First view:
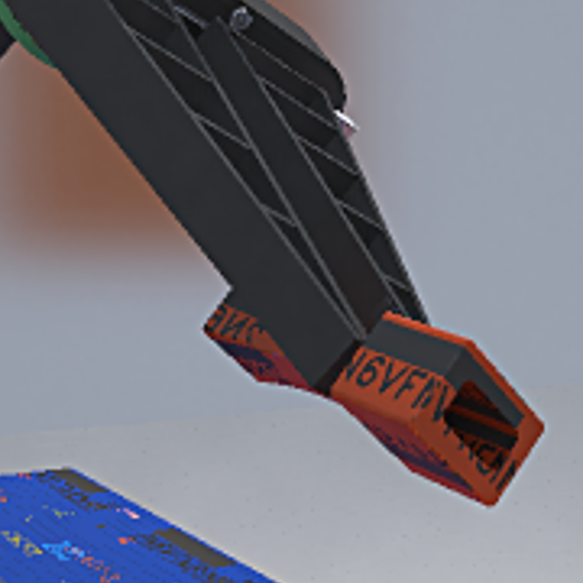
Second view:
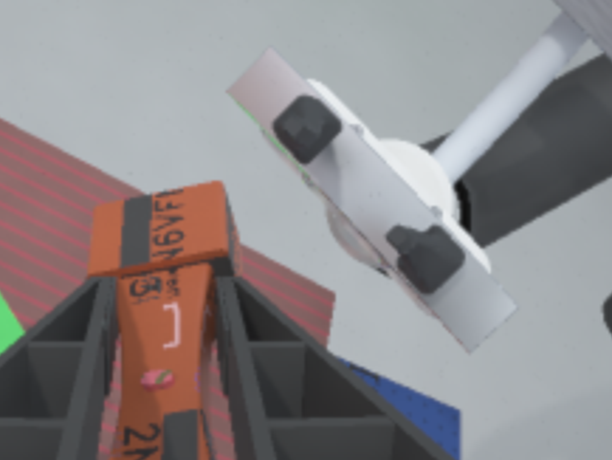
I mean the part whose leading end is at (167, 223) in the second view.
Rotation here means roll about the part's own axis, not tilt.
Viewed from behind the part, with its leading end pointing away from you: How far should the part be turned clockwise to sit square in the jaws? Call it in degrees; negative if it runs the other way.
15

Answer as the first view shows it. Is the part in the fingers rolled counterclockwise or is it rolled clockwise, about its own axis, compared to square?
clockwise

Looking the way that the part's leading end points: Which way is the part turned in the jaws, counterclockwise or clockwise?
counterclockwise
